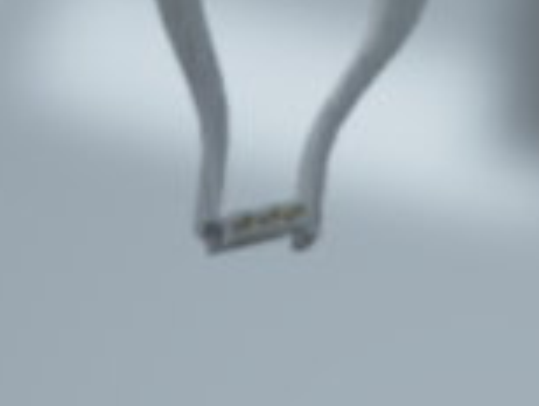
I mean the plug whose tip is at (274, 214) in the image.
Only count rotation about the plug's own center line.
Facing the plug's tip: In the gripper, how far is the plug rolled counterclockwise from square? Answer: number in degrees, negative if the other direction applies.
20
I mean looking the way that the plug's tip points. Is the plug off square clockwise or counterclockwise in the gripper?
clockwise
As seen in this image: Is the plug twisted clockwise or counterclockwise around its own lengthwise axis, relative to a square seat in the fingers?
counterclockwise
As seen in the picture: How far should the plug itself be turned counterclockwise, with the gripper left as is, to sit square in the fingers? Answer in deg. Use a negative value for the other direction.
-20
